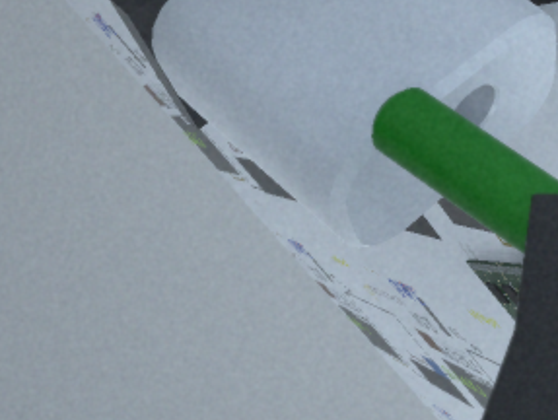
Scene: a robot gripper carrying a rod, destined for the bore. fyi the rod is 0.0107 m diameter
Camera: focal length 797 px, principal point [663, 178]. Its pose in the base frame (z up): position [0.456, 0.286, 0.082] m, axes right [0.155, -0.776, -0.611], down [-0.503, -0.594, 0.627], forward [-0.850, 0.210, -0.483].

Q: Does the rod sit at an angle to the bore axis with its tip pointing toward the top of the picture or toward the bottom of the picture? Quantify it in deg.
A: 4° down

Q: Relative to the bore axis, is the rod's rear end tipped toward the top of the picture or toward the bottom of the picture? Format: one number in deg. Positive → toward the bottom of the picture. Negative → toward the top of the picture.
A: -4

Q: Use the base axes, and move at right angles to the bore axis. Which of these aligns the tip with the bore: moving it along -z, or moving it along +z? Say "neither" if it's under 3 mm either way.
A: -z

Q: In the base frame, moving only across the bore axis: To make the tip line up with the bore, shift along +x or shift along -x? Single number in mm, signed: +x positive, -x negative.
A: -18.2

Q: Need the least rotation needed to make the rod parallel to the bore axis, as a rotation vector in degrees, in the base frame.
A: [-2, 0, -6]

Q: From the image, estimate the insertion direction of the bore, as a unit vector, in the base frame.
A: [0.00, 1.00, 0.00]

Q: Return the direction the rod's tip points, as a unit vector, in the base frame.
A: [-0.10, 0.99, 0.04]

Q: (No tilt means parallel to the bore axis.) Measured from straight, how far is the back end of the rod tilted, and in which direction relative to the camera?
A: 5°, toward the camera

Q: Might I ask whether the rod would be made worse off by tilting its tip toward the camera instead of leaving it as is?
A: No

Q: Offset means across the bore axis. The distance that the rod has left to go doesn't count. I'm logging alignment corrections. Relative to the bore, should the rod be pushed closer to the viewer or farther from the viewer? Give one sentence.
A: It should be pushed farther from the viewer.
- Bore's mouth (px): [472, 115]
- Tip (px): [395, 115]
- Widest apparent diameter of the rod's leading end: 57 px
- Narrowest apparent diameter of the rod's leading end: 33 px
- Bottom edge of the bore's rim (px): [449, 141]
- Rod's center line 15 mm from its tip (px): [473, 169]
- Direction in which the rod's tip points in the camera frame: [-0.81, -0.52, 0.28]
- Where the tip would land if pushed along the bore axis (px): [385, 108]
